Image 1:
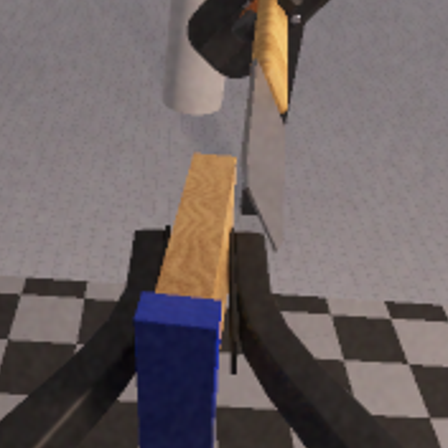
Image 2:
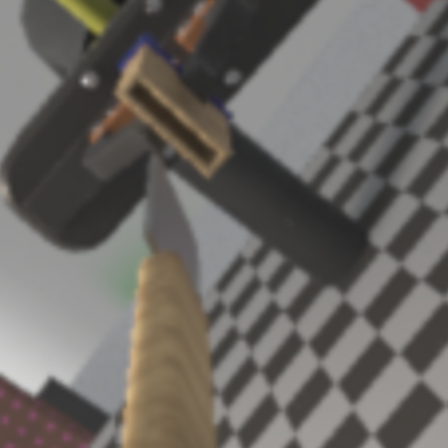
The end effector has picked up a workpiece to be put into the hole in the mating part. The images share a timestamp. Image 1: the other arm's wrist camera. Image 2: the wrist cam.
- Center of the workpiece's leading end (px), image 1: [261, 220]
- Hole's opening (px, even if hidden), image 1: [212, 220]
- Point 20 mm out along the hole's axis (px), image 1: [222, 170]
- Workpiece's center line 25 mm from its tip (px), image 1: [264, 166]
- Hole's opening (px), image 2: [174, 124]
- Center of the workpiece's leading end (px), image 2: [174, 194]
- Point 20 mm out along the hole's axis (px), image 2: [172, 142]
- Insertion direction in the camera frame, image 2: [0.04, -0.43, 0.90]
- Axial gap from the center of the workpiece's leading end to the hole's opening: 15.2 mm
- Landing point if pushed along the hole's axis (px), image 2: [176, 178]
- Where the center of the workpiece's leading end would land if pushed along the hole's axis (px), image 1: [258, 261]

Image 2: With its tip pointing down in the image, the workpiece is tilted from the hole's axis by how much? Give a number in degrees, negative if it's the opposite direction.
1

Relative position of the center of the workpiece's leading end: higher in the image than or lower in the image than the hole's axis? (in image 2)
Lower

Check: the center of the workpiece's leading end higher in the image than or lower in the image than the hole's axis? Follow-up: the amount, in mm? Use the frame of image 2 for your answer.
14.1 mm lower

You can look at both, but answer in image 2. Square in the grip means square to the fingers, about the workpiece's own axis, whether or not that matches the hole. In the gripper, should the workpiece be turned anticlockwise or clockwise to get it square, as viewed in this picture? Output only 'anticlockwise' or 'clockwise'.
clockwise

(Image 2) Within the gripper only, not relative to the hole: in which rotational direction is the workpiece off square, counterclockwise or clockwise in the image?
Counterclockwise

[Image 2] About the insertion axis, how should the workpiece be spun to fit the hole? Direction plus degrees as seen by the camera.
CCW 25°

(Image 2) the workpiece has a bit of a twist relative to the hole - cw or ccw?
cw

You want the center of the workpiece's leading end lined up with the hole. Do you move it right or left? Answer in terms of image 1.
Left

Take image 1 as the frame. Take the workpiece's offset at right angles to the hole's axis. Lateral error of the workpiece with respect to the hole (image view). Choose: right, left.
Right
